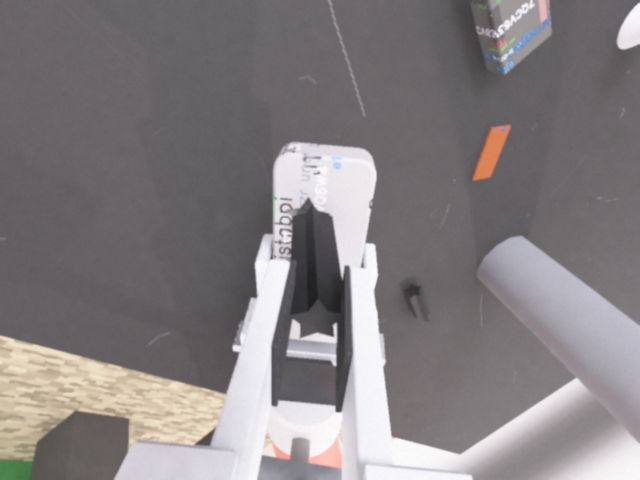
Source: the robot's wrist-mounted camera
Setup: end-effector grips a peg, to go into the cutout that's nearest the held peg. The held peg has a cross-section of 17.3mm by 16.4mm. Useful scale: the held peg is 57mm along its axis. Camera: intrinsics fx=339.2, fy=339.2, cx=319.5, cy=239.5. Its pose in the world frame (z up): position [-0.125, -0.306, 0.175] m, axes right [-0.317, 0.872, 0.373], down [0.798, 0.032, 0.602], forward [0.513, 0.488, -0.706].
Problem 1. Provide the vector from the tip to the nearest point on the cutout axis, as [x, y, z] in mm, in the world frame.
[0.6, -2.1, -1.1]
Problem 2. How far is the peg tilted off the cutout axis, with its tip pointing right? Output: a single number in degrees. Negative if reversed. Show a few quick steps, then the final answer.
Tip at [312, 221]
50 mm back along its center line: [316, 304]
If it were straight, that would be at [300, 299]
The difference has a component of 17.3 px right
At about 3.23 px/mm, that's 17.3 / 3.23 = 5.4 mm
Its rear end leans asin(5.4 / 50) = 6° that way, so its tip points left
=> -6
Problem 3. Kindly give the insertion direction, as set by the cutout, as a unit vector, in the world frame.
[0.00, 0.45, -0.89]
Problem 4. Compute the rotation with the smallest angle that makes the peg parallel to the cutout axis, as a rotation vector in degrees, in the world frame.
[6, -1, 0]
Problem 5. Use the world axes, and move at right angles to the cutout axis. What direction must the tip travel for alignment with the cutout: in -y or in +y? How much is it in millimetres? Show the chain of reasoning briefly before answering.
Move right ≈ -2.4 mm, along [-0.16, 0.88, 0.44]
Move away from the camera ≈ 0.2 mm, along [0.99, 0.14, 0.07]
y: -2.4 × 0.88 + 0.2 × 0.14 = -2.1 mm
=> 2.1 mm -y
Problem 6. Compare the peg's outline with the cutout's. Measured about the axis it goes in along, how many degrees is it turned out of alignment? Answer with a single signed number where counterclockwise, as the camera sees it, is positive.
+3 degrees
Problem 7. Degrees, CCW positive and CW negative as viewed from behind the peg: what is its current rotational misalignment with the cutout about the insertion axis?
3°
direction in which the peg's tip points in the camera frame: [-0.05, -0.56, 0.83]
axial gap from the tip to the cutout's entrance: 2.2 mm
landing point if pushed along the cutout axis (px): [312, 219]
